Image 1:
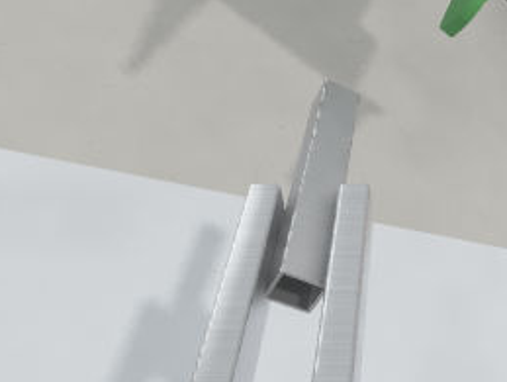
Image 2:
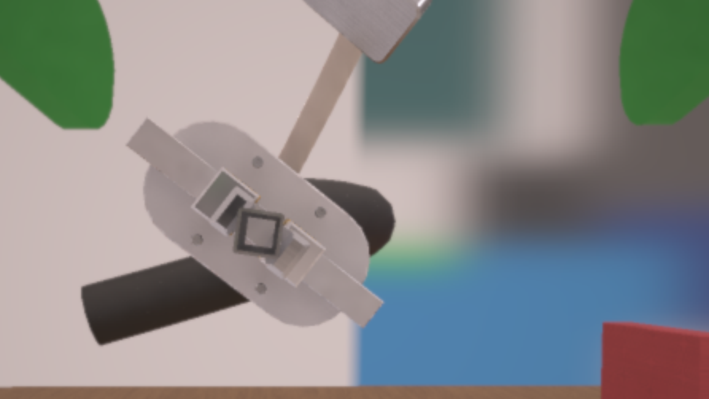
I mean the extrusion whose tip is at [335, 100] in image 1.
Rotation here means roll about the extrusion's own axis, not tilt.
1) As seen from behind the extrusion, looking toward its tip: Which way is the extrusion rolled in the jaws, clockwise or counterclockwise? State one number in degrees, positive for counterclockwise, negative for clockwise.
-30

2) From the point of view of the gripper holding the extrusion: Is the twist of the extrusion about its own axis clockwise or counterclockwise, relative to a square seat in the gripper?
Clockwise

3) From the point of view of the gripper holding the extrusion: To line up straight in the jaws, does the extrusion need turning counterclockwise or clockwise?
Counterclockwise
